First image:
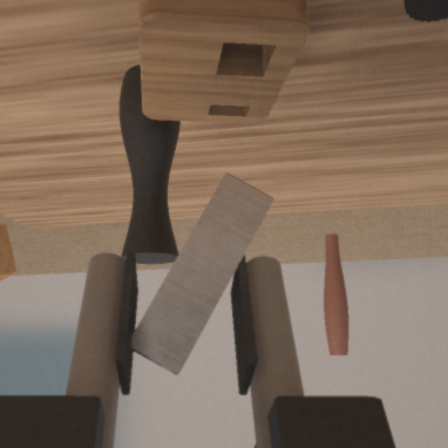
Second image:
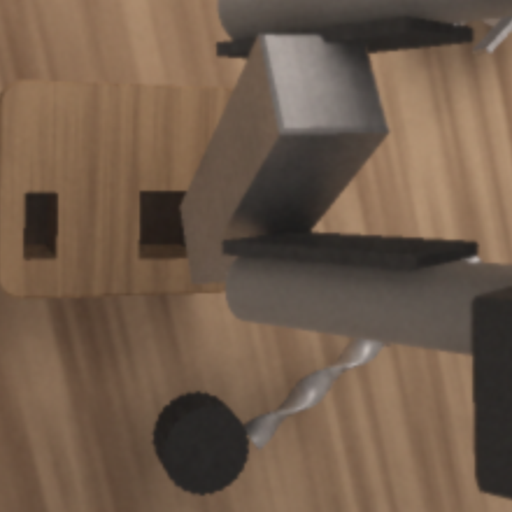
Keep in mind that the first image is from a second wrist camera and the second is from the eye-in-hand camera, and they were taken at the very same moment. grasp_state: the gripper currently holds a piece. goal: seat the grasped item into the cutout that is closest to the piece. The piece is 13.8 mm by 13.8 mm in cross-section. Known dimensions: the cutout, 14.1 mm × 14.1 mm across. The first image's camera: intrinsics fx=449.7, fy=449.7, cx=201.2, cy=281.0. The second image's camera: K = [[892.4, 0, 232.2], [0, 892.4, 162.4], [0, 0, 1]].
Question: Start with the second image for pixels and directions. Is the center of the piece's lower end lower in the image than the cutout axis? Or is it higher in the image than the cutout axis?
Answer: higher
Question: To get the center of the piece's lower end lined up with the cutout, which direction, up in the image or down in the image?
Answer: down
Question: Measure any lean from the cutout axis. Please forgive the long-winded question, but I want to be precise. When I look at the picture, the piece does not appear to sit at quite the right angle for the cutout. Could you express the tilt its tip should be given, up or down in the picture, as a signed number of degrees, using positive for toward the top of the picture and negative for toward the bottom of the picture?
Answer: +30°
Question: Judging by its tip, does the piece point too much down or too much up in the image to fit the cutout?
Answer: down
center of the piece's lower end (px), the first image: [246, 194]
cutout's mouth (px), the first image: [244, 60]
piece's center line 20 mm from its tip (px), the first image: [210, 258]
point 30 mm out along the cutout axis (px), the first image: [248, 163]
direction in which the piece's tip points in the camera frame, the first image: [0.48, -0.86, 0.17]
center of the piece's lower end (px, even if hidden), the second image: [225, 243]
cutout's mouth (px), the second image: [172, 225]
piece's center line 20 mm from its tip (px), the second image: [258, 190]
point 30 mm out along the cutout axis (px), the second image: [210, 242]
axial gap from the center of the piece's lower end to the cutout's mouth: 0.0387 m
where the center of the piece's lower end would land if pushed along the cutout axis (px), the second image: [174, 220]
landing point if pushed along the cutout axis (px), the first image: [241, 59]
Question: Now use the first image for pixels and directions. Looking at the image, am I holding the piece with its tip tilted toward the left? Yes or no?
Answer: No
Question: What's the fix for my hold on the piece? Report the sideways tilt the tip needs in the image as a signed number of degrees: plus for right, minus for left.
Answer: -29°
